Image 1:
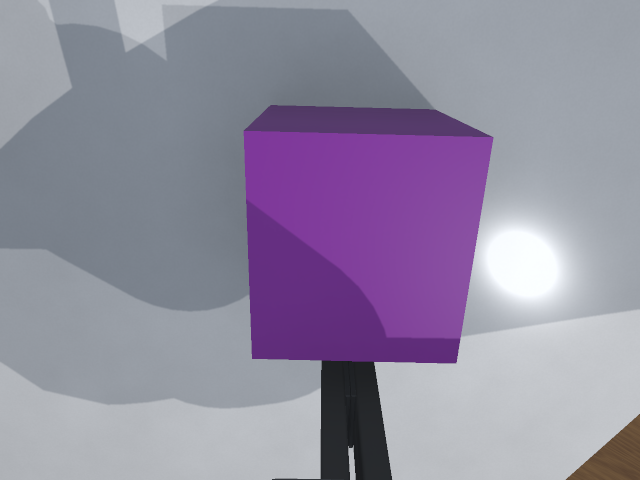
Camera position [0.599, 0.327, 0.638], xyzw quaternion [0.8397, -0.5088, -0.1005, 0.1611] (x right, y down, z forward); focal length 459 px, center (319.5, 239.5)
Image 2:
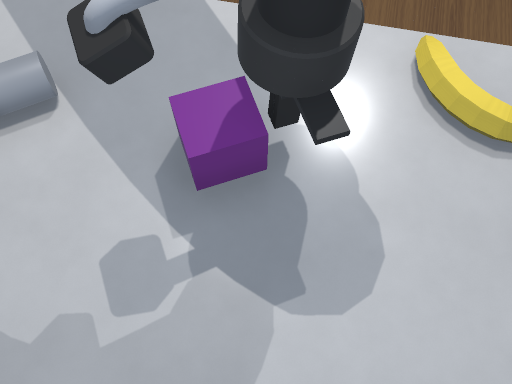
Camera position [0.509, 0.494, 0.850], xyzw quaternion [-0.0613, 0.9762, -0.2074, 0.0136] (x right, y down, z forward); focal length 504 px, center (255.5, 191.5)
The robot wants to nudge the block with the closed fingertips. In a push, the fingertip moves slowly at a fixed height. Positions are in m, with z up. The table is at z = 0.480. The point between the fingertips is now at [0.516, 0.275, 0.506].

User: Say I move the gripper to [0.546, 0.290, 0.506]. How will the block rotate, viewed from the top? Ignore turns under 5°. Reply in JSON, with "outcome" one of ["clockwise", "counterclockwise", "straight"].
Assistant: {"outcome": "straight"}

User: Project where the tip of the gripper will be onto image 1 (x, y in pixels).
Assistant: [348, 274]

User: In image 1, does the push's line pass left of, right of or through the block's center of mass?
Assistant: Through it

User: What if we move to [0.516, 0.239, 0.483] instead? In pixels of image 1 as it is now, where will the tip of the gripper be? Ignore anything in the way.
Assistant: [420, 360]

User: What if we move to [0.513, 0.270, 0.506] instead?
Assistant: [354, 373]

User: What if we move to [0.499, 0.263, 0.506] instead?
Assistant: [350, 408]

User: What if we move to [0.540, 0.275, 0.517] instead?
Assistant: [384, 326]

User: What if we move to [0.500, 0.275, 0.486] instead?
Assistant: [323, 359]

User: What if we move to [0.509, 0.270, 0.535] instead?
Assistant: [352, 445]
